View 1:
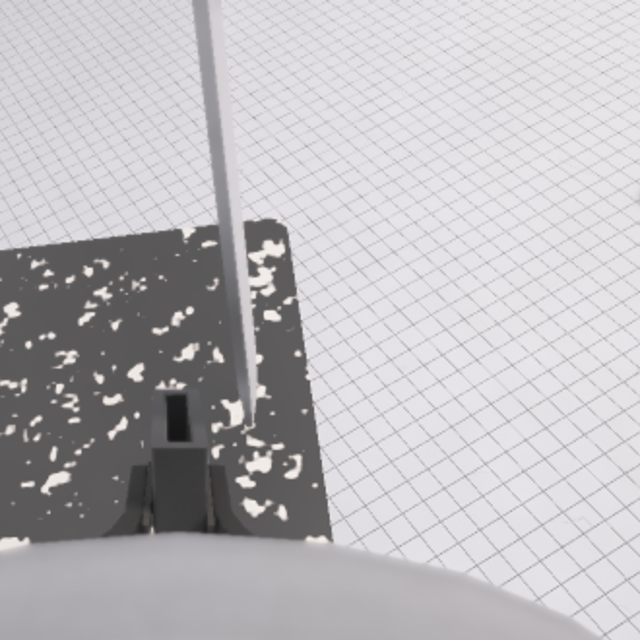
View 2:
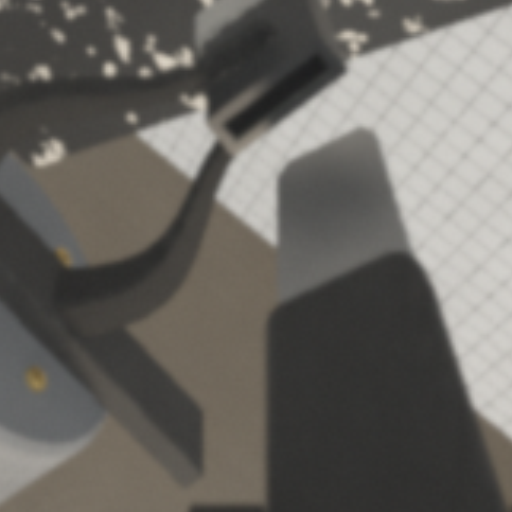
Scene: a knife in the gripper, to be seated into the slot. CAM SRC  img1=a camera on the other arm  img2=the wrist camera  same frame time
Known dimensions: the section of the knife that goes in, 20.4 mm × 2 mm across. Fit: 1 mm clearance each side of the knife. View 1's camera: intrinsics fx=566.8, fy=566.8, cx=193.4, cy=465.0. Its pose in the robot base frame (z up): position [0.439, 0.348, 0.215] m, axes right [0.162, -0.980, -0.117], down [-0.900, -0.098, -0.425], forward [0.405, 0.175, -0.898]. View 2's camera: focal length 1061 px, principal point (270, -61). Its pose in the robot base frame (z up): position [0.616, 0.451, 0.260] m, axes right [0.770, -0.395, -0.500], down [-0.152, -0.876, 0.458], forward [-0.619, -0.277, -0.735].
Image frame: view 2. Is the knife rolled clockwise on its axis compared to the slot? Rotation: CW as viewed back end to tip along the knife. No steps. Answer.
yes
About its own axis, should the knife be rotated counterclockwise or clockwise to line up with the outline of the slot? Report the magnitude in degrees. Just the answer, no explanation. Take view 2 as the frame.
counterclockwise, 11 degrees
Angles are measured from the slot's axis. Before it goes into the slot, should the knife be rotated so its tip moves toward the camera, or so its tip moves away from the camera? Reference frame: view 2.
It should be rotated so its tip moves toward the camera.
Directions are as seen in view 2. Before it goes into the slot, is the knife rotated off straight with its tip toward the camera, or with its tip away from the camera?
It's rotated with its tip away from the camera.
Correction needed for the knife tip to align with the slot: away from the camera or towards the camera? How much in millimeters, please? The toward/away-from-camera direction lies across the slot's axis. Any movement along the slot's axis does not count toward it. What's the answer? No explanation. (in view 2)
towards, 12.1 mm
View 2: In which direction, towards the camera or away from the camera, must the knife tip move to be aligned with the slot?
towards
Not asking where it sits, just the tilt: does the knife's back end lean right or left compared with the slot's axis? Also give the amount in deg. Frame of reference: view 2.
left, 2 degrees
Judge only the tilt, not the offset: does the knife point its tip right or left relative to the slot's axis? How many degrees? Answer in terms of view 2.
right, 2 degrees
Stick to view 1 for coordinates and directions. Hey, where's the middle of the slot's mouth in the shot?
(177, 414)
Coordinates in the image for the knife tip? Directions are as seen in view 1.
(252, 410)
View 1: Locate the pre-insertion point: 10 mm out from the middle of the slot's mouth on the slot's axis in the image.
(177, 361)
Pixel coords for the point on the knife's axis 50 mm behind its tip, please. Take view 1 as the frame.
(217, 94)
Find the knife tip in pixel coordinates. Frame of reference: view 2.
(325, 145)
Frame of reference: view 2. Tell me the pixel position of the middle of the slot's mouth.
(276, 97)
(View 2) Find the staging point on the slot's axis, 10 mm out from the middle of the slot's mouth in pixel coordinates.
(280, 120)
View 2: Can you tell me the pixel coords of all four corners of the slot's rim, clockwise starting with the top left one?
(223, 124), (317, 54), (330, 69), (236, 139)
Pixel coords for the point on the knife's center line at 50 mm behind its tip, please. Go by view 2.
(343, 259)
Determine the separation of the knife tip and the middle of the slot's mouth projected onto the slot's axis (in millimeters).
0.3 mm
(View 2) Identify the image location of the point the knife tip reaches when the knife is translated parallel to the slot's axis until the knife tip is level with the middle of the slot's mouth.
(325, 145)
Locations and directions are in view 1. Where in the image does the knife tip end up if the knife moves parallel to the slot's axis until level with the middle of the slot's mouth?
(252, 411)
